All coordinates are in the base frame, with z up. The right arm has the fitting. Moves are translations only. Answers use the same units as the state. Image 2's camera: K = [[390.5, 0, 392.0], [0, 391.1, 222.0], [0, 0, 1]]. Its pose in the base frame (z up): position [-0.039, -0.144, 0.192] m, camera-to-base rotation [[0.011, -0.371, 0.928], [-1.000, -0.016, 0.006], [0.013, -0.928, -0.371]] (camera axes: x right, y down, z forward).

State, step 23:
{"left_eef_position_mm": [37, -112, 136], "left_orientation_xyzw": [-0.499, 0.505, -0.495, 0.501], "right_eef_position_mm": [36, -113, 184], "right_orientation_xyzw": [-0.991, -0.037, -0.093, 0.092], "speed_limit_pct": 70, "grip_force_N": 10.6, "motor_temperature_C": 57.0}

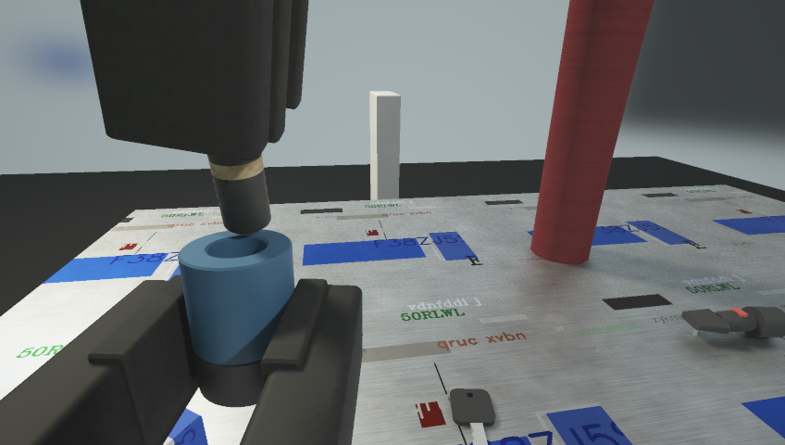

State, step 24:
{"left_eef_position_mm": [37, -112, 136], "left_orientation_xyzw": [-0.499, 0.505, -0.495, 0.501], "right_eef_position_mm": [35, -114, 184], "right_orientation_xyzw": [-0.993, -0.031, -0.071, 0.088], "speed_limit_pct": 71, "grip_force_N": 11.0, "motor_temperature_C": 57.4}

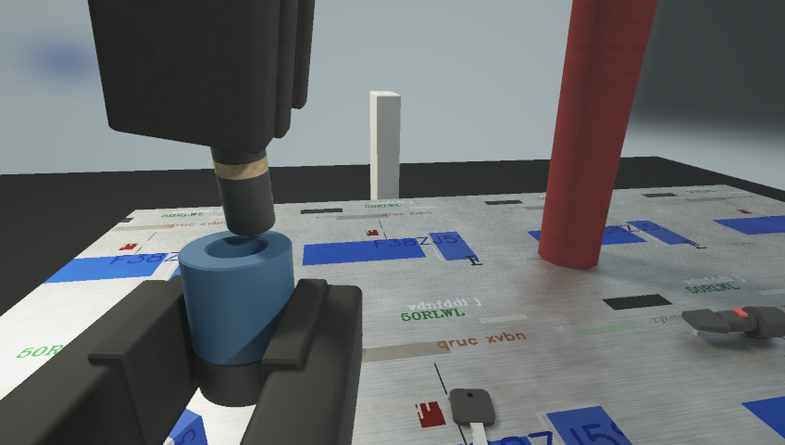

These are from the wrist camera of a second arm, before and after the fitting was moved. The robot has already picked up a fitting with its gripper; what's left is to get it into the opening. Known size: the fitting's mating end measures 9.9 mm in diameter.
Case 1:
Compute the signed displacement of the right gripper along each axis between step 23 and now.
[-1, -1, 0]
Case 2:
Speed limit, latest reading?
71%
